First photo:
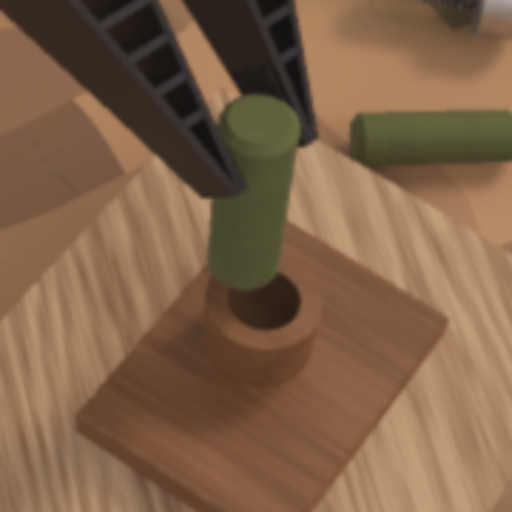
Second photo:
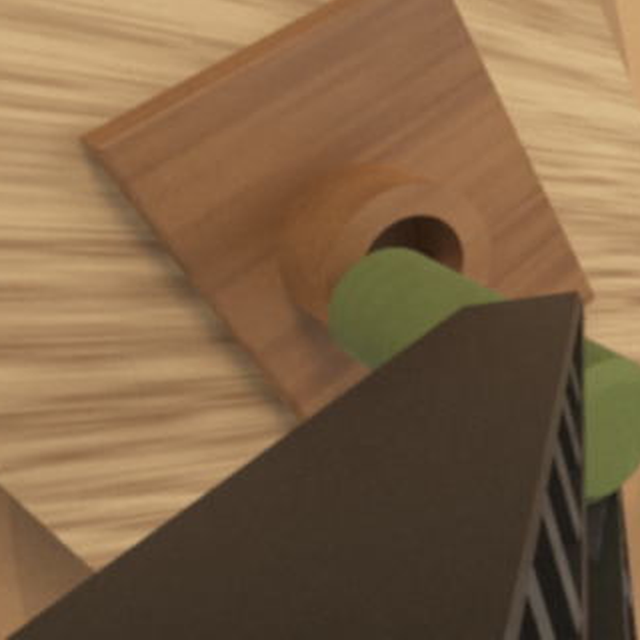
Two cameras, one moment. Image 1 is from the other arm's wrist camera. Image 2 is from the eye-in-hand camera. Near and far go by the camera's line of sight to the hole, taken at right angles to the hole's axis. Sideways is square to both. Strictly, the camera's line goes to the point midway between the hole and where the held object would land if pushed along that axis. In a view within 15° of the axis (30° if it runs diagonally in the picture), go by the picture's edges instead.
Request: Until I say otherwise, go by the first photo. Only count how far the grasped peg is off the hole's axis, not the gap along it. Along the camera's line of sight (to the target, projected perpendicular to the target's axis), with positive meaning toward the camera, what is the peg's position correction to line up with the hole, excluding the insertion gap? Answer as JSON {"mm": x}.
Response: {"mm": 6}
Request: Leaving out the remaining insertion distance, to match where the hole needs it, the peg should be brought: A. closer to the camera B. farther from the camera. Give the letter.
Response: A
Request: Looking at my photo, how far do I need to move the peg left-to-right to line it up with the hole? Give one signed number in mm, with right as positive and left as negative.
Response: +6 mm
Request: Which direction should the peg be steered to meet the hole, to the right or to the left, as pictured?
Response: It should be steered to the right.
